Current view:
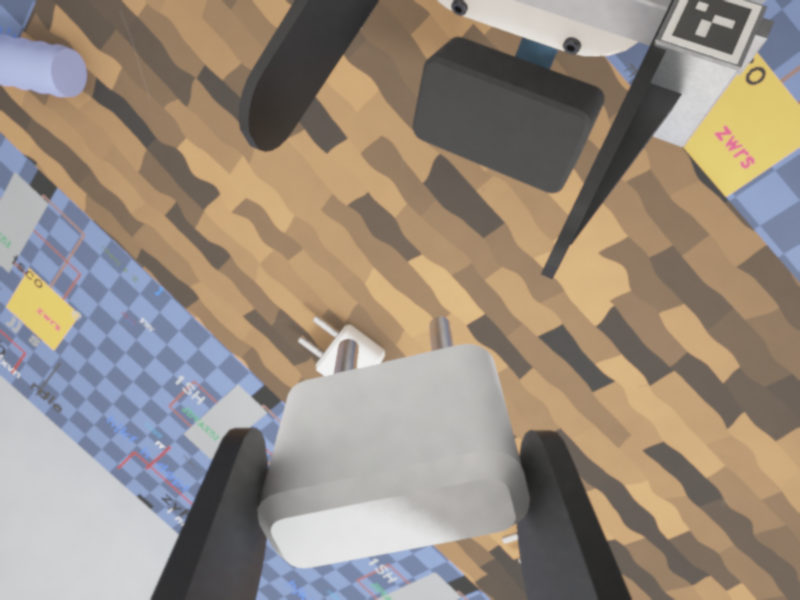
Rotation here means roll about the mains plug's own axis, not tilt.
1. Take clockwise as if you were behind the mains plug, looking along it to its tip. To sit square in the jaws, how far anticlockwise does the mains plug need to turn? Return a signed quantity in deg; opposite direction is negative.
-16
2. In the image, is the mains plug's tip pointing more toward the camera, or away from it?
away
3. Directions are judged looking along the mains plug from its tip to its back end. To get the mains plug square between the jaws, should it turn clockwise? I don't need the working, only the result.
no
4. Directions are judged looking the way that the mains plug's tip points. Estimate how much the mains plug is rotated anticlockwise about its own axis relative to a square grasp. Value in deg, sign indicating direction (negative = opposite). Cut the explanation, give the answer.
16
